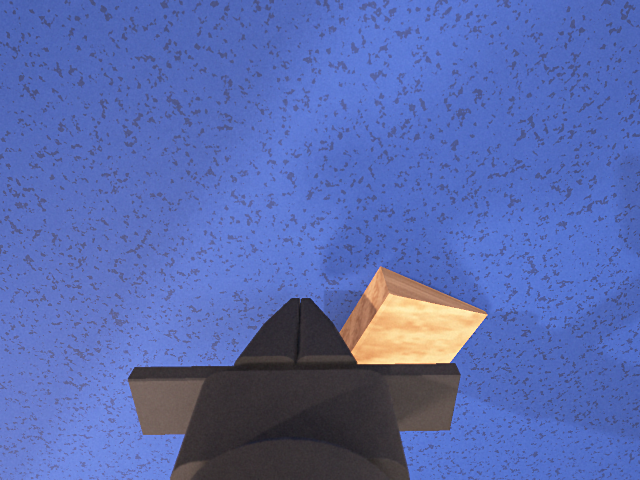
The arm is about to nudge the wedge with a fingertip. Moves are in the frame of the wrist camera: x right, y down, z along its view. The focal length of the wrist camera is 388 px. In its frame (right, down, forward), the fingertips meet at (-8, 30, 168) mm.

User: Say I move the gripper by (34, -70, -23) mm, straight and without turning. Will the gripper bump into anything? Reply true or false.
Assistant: false

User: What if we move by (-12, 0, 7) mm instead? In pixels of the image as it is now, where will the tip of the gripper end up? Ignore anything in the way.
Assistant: (276, 306)
